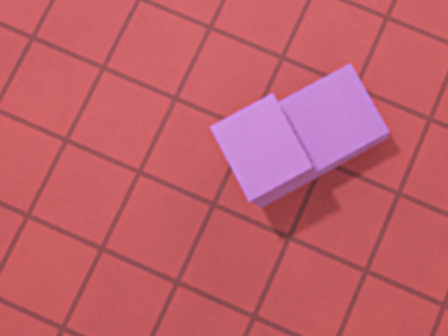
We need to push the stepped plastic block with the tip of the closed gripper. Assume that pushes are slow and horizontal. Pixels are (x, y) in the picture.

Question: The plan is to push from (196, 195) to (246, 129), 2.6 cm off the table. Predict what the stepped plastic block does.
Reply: It slides, and turns clockwise by about 15° (seen from above).
